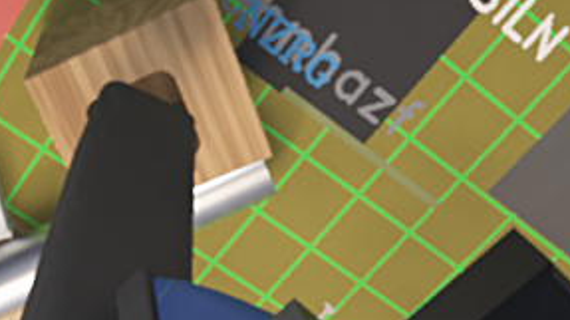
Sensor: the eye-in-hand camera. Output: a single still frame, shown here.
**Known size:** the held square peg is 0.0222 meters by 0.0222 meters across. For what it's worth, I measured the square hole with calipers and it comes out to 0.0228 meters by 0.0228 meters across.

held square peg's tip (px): (133, 141)
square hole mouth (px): (144, 129)
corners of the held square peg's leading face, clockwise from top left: (107, 74), (202, 117), (157, 203), (68, 164)
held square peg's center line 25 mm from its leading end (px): (125, 188)
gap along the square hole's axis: 21.0 mm
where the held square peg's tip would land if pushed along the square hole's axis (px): (132, 113)
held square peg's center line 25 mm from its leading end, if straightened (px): (134, 183)

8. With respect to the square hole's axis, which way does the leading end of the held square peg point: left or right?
right

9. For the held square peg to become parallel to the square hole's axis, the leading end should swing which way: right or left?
left

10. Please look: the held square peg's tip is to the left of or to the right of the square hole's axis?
left

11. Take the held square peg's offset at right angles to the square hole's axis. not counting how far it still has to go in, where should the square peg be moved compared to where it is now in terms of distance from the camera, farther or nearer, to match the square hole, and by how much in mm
farther, 4.0 mm

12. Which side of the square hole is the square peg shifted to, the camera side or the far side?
The camera side, 4.0 mm.

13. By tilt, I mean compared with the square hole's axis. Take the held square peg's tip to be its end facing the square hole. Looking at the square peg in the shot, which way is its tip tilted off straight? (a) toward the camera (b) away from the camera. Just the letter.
a

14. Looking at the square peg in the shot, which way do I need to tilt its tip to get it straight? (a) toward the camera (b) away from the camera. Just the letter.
b
